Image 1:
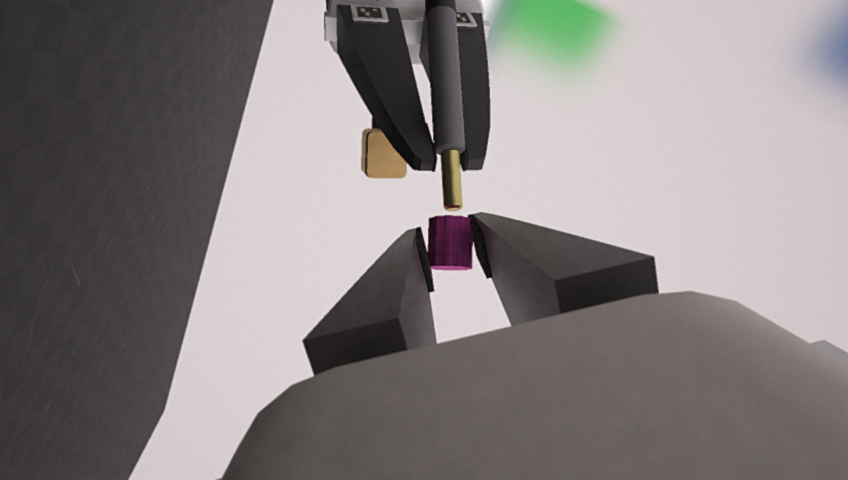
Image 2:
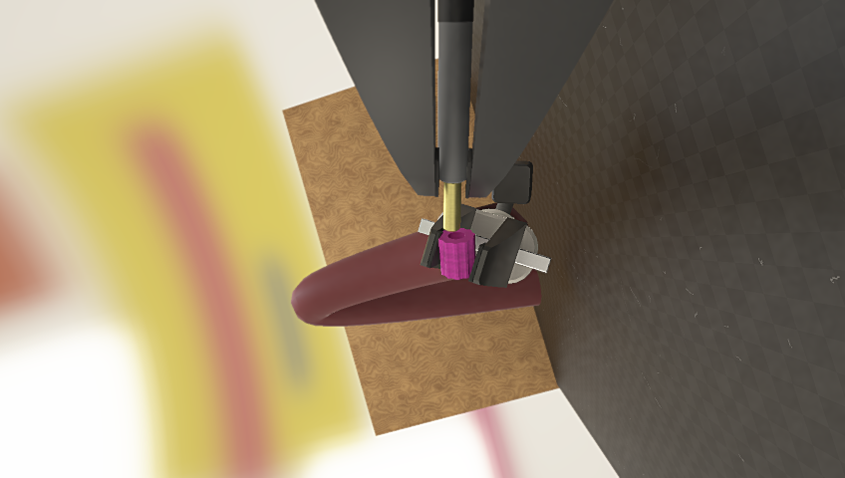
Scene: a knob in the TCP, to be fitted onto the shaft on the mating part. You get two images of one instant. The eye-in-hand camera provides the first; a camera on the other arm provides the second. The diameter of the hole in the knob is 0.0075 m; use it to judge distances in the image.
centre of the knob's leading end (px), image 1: (450, 219)
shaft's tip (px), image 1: (453, 209)
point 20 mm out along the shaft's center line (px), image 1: (456, 263)
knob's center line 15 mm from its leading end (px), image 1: (449, 260)
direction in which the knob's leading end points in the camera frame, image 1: [0.03, -0.99, 0.16]
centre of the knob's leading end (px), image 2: (456, 235)
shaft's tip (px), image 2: (451, 229)
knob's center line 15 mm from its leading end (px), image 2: (458, 265)
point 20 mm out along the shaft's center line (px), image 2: (451, 269)
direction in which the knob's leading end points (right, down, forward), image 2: [-0.09, -0.90, -0.43]
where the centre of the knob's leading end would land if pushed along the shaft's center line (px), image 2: (456, 226)
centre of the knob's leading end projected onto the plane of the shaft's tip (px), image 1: (449, 208)

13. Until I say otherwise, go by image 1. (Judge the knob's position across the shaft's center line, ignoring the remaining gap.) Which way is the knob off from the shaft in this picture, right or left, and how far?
Left, 1 mm

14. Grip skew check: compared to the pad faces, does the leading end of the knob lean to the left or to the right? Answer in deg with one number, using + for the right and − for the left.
15

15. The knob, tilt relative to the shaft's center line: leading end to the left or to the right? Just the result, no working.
right

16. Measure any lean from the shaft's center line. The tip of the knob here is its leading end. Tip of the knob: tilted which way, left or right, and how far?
5° to the right

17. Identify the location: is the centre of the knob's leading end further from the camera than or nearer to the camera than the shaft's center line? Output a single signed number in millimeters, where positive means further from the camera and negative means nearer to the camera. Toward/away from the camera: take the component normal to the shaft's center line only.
-3

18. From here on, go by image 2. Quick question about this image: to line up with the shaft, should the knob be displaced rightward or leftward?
It should be displaced leftward.

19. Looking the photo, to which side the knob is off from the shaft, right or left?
Right

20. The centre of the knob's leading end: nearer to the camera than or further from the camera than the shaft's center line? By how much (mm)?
further, 3 mm
